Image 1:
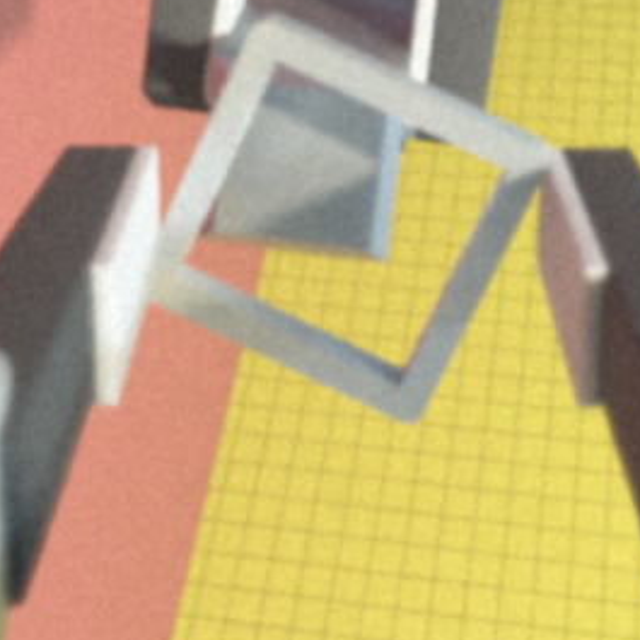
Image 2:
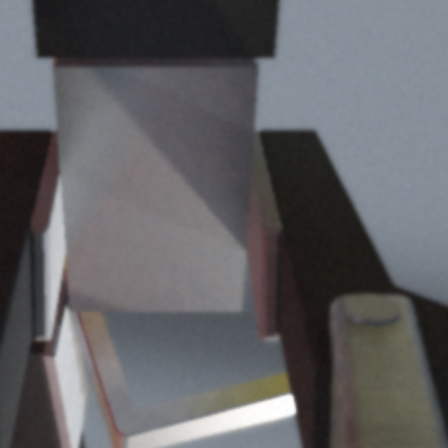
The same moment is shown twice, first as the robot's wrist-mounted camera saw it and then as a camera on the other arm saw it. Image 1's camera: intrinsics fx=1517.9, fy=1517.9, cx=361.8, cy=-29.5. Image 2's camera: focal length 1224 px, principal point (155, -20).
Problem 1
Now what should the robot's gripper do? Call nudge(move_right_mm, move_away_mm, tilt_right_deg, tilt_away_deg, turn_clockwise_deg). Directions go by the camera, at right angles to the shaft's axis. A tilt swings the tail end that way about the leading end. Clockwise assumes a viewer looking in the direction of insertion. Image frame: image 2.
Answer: nudge(-5.5, 0.0, 3, 2, -18)

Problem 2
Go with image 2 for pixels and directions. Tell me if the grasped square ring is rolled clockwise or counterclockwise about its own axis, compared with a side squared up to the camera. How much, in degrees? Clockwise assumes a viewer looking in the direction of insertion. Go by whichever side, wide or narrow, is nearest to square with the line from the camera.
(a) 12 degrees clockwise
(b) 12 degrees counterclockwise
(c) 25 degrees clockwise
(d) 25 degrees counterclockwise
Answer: c

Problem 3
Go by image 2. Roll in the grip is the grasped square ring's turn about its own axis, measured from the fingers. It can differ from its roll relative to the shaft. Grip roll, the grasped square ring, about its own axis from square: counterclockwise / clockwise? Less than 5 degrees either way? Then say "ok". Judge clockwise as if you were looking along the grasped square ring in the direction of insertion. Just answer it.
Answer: clockwise
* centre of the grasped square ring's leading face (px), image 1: (343, 211)
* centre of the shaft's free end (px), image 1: (300, 166)
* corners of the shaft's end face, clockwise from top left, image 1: (229, 80), (389, 100), (370, 251), (213, 231)
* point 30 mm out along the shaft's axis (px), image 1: (272, 273)
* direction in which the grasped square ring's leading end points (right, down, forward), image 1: [0.10, -0.17, 0.98]
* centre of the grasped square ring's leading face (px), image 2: (194, 311)
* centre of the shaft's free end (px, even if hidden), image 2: (155, 253)
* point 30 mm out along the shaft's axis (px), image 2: (155, 383)
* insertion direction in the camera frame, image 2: [0.00, -0.78, -0.62]
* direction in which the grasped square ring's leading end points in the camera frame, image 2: [0.06, -0.80, -0.60]
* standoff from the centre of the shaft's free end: 12.4 mm
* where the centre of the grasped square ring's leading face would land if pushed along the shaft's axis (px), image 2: (196, 254)
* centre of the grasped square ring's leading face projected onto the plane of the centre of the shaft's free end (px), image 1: (349, 171)

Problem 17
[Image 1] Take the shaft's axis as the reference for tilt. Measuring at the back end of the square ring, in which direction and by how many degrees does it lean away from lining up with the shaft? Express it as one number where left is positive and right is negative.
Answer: +4°
